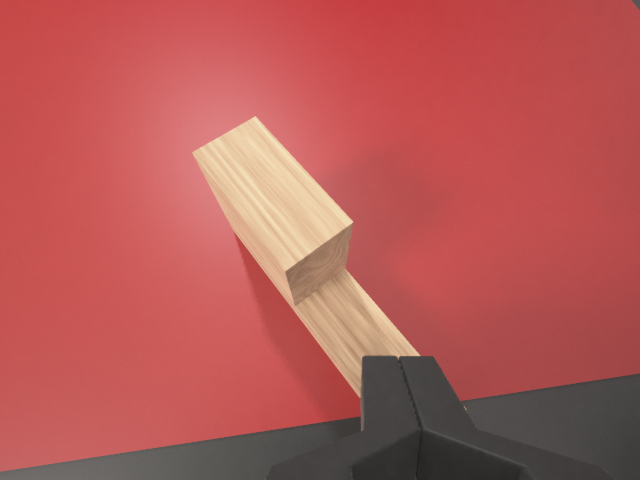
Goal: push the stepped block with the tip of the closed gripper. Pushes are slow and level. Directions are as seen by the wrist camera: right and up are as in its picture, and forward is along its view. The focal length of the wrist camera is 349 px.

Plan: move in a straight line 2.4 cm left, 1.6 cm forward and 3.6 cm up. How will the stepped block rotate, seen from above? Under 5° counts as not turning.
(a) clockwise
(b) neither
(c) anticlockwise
b

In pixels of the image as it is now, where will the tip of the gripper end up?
(308, 244)

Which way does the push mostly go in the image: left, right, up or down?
up

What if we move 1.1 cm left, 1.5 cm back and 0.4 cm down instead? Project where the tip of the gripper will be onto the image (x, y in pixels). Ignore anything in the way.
(363, 421)
